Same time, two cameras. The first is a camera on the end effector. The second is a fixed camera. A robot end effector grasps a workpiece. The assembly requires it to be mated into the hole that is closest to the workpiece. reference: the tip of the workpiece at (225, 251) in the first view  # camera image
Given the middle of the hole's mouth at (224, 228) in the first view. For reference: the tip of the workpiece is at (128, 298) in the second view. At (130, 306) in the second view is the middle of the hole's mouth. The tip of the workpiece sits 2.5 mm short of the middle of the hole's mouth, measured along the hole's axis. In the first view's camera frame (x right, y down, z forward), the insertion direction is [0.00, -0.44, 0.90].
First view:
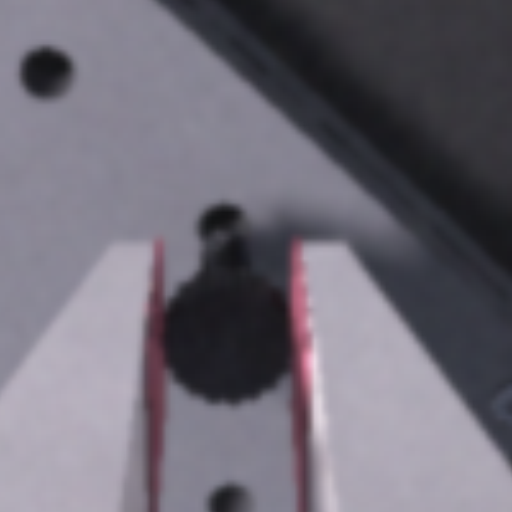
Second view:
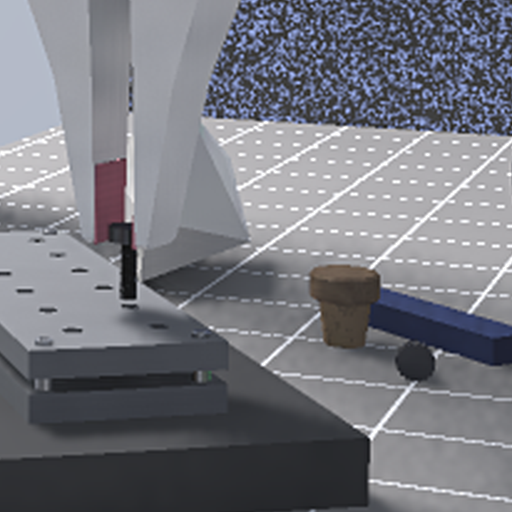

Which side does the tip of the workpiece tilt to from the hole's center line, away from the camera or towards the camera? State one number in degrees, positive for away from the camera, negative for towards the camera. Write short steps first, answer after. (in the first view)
Tip at (225, 251)
20 mm back along its center line: (228, 344)
If it were straight, that would be at (225, 346)
The difference has a component of 2.4 px towards the camera
At about 9.96 px/mm, that's 2.4 / 9.96 = 0.2 mm
Its rear end leans asin(0.2 / 20) = 1° that way, so its tip points away from the camera
So: 1
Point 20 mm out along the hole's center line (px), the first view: (224, 319)
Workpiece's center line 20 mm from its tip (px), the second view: (129, 227)
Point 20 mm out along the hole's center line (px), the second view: (130, 235)
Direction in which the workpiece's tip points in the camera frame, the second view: [-0.02, 1.00, 0.04]
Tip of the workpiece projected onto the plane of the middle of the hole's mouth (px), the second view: (128, 307)
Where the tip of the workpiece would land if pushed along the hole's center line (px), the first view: (225, 241)
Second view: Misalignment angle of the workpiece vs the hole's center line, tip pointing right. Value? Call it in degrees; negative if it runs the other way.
-1
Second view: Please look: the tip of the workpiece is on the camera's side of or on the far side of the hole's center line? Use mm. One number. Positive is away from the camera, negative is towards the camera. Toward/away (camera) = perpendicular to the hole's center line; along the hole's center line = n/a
-1.3
